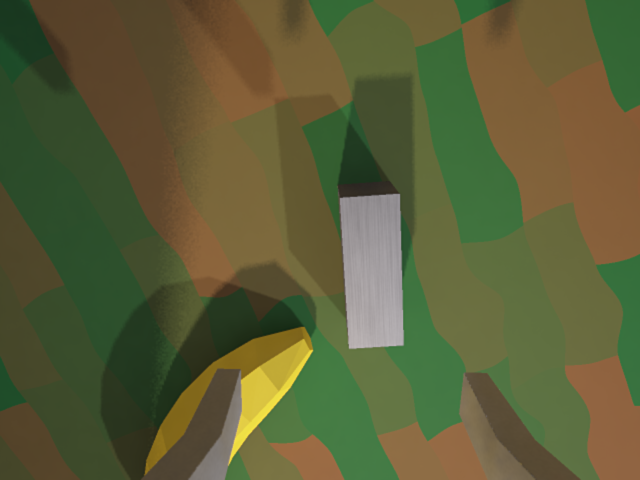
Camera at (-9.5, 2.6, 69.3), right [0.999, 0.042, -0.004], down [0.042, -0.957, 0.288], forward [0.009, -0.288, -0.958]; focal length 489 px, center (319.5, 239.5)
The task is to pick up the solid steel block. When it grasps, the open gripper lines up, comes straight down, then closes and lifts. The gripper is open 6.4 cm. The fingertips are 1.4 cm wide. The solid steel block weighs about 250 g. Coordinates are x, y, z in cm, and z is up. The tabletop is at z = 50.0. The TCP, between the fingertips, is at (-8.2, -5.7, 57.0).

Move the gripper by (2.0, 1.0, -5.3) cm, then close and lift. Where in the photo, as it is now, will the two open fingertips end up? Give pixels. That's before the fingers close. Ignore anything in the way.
(313, 290) and (477, 292)

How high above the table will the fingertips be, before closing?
1.7 cm

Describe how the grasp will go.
It's held firmly, and lifts cleanly.

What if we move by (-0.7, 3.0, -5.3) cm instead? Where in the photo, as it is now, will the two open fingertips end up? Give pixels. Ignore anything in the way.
(244, 239) and (414, 242)

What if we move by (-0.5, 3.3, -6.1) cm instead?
(252, 226) and (415, 228)

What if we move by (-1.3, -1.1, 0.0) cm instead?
(197, 421) and (413, 425)

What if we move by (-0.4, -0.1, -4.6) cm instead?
(249, 321) and (417, 323)
